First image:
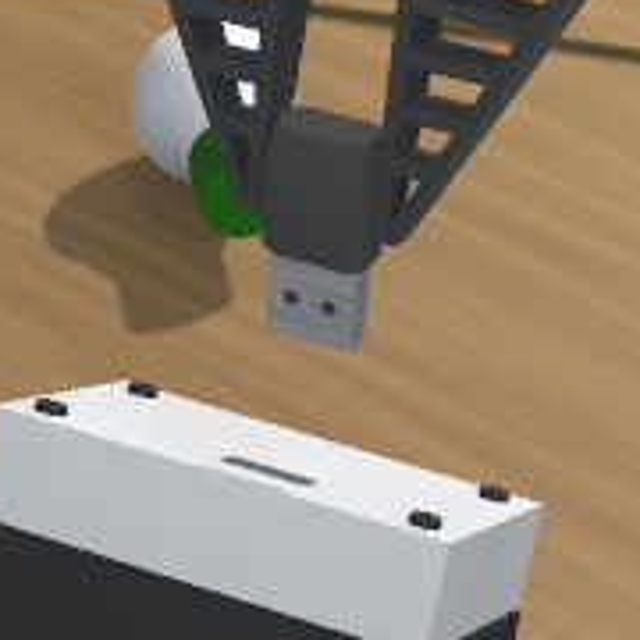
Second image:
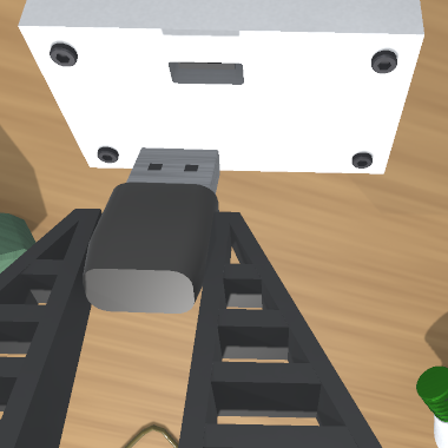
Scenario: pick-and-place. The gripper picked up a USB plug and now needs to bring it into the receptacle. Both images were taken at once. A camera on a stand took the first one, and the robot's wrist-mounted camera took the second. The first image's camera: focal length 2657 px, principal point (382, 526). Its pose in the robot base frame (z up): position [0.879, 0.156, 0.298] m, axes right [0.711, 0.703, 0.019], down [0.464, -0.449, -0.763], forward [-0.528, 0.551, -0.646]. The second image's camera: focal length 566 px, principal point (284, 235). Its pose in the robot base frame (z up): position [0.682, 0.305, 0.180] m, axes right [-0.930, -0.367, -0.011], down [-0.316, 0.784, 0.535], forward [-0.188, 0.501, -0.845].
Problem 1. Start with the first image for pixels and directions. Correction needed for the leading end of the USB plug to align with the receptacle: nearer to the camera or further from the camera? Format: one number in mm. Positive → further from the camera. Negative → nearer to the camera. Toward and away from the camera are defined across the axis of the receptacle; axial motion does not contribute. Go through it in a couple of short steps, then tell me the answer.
The first image: tip at (314, 334), receptacle at (268, 470)
The second image: tip at (181, 160), receptacle at (206, 73)
Let g be the gap along the axis, d the offset away from the first image's camera, and s the offset to the right in the first image
s ≈ 2.0 mm
In the first image it looks 18.1 mm out along the axis: 0.98 g + 0.21 d = 18.1
In the second image it looks -2.4 mm across the axis (right is positive): 0.52 d - 0.85 s = -2.4
Solving: g = 18.8 mm, d = -1.3 mm
Answer: 1.3
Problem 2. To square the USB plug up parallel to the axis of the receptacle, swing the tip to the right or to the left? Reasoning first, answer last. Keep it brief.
Tip at (314, 334)
20 mm back along its center line: (325, 193)
If it were straight, that would be at (349, 179)
The difference has a component of 20.3 px to the left
At about 8.1 px/mm, that's 20.3 / 8.1 = 2.5 mm
Its tail end leans asin(2.5 / 20) = 7° that way, so its tip points to the right
Answer: left
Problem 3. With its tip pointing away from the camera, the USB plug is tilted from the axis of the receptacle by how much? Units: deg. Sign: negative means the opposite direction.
22
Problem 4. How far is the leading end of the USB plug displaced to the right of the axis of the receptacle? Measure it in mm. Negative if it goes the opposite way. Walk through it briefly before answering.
Tip at (314, 334), receptacle at (268, 470)
Gap along the axis ≈ 18.8 mm
Pushed straight in, it lands at (283, 476)
Its miss has a component of 15.9 px to the right
Scale that way ≈ 7.8 px/mm
Offset = 15.9 / 7.8 = 2.0 mm
Answer: 2.0
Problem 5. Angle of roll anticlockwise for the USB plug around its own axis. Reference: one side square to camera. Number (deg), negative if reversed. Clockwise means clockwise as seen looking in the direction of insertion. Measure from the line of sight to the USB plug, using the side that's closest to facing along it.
-23
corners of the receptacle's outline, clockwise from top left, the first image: (216, 459), (232, 455), (320, 482), (305, 486)
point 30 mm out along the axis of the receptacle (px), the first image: (318, 243)
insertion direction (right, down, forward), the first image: [-0.22, 0.95, 0.22]
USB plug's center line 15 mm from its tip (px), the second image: (162, 218)
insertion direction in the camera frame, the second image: [0.02, -0.88, 0.47]
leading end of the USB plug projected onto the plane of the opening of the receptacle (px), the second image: (192, 71)
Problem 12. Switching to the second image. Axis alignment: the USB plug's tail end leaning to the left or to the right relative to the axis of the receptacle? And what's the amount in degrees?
5° left
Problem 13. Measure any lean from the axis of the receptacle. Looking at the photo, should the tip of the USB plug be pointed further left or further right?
It should be pointed further left.
